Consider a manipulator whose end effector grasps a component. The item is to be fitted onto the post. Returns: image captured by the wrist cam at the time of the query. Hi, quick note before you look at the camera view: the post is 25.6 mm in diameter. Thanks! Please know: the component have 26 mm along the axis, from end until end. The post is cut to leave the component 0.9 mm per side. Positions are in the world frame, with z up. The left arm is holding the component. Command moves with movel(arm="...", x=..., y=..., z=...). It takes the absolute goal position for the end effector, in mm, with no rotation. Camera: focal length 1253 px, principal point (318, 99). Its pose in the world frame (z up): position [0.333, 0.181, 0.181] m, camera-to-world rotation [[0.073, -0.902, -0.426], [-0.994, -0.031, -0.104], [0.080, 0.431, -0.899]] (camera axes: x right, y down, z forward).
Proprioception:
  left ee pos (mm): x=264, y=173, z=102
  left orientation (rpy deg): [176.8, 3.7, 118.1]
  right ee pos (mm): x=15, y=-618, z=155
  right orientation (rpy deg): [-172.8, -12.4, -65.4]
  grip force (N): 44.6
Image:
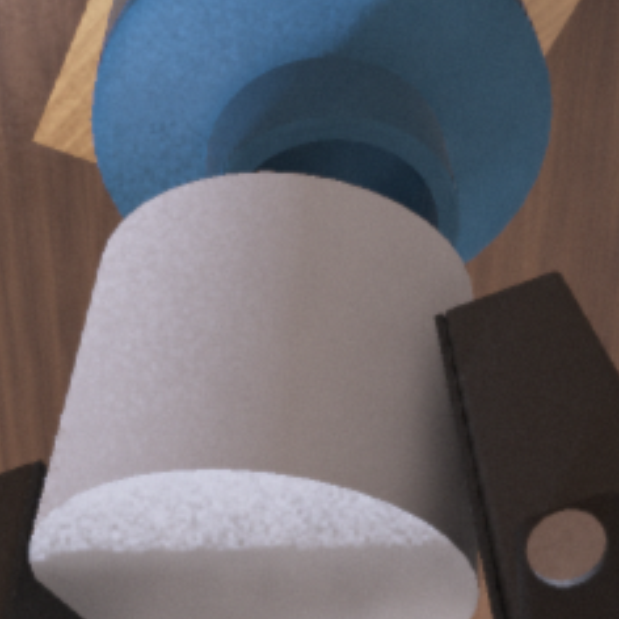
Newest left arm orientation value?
[176.8, 3.7, 118.1]
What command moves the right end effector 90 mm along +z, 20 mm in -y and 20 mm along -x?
movel(arm="right", x=-5, y=-638, z=245)
